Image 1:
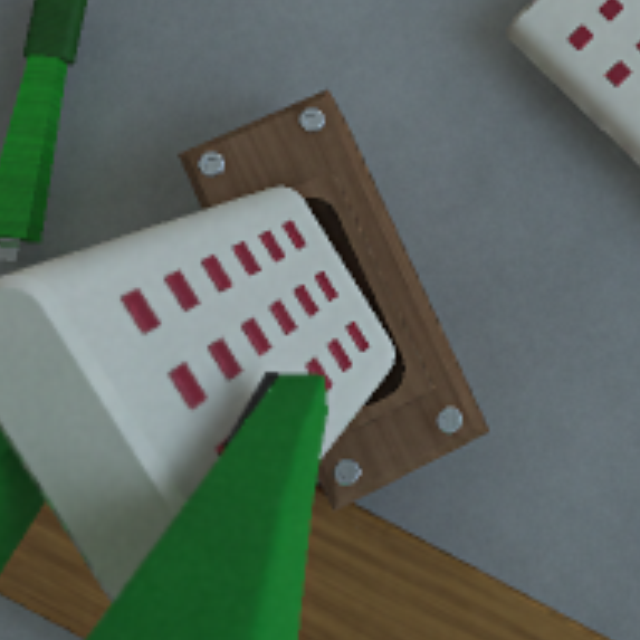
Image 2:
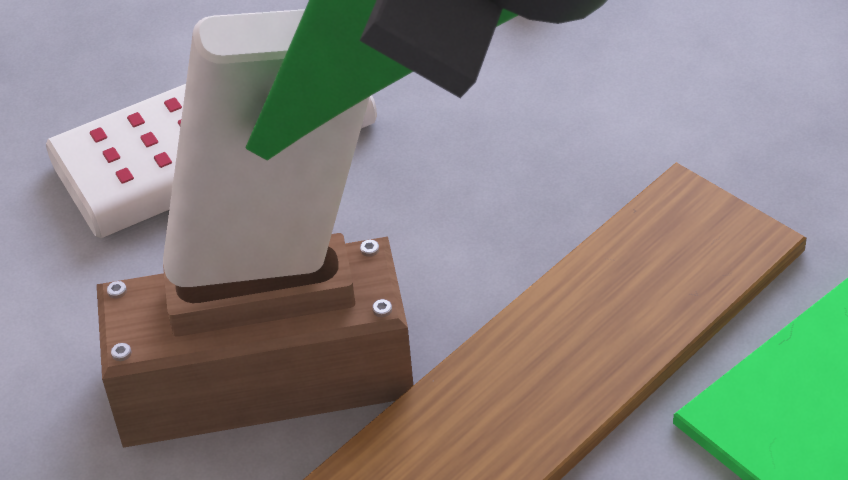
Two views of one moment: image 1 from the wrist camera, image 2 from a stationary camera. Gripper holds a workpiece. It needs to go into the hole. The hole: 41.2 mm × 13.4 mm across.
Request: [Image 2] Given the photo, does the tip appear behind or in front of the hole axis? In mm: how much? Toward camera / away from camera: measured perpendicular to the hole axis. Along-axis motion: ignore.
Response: in front, 0.9 mm
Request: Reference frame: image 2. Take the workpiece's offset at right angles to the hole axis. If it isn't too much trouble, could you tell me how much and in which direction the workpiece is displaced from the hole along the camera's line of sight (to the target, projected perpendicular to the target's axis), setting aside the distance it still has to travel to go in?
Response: 0.9 mm toward the camera
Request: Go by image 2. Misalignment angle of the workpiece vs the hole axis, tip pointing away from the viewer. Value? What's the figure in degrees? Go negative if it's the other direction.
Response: +13
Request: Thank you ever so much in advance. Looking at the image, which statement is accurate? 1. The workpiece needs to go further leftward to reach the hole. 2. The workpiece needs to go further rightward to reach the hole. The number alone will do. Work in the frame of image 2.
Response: 2
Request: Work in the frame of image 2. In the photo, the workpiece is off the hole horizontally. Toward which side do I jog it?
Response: The right side
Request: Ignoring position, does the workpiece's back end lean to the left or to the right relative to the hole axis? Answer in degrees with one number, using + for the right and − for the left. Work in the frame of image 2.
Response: +12
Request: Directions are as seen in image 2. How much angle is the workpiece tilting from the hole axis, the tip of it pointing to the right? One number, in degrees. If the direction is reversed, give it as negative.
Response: -12
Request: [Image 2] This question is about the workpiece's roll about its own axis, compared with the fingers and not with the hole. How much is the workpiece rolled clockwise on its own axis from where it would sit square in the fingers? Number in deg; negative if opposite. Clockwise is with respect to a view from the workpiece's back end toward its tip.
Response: -31
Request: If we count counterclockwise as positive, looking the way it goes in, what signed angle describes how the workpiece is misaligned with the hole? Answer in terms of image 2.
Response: 5°
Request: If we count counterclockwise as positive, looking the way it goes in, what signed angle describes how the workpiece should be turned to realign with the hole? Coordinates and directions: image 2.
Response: -5°
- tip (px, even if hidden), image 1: (320, 286)
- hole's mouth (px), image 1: (336, 299)
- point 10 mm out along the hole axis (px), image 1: (328, 294)
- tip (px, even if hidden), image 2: (244, 261)
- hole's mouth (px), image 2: (257, 273)
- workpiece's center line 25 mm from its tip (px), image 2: (255, 206)
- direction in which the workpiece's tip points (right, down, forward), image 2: [-0.19, 0.53, 0.83]
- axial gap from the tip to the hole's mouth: 6.2 mm
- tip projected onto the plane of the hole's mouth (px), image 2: (247, 277)
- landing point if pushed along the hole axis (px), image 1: (325, 289)
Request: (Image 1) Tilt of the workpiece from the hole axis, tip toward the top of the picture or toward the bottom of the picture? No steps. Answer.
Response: up
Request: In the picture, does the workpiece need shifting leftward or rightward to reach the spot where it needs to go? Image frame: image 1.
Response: It needs shifting rightward.
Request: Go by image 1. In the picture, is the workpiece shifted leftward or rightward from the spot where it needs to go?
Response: It's shifted leftward.
